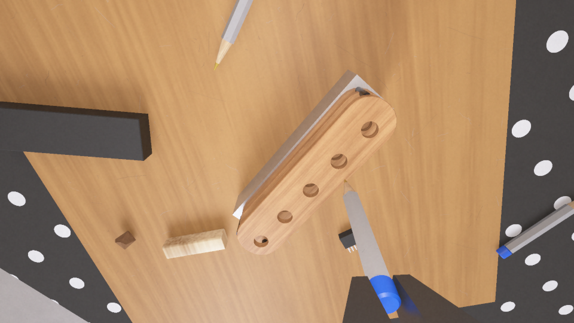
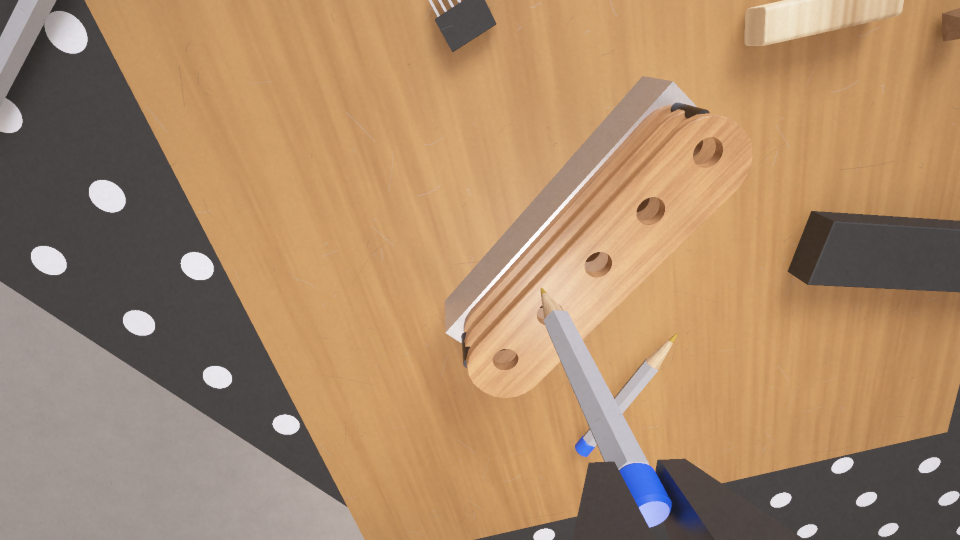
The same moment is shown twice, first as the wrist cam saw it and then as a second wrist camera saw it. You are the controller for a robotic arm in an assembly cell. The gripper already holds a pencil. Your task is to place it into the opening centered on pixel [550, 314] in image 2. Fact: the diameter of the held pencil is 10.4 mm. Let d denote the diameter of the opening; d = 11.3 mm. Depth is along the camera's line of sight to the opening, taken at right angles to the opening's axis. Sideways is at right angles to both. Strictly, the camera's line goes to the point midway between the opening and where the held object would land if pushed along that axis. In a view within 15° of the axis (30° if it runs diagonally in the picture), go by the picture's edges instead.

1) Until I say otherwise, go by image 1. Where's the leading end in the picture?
(344, 180)
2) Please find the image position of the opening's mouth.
(339, 161)
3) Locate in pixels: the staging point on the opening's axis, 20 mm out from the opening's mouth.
(344, 174)
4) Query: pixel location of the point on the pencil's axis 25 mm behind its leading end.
(351, 198)
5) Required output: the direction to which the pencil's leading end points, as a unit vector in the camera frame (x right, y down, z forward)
[0.04, -0.38, 0.92]
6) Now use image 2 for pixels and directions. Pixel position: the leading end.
(541, 288)
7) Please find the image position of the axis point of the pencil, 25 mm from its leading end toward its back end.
(557, 322)
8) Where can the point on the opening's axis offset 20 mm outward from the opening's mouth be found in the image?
(560, 340)
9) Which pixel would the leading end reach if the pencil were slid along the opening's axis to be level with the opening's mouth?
(540, 286)
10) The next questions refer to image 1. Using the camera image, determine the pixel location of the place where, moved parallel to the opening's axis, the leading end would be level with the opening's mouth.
(344, 178)
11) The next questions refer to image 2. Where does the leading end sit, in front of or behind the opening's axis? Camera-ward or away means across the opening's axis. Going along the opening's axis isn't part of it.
In front
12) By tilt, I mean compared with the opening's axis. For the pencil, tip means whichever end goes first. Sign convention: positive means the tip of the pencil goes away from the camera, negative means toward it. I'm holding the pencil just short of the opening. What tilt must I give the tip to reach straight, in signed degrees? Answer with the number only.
2
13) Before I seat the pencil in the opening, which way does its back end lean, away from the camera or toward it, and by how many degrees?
Away from the camera, by 2 degrees.
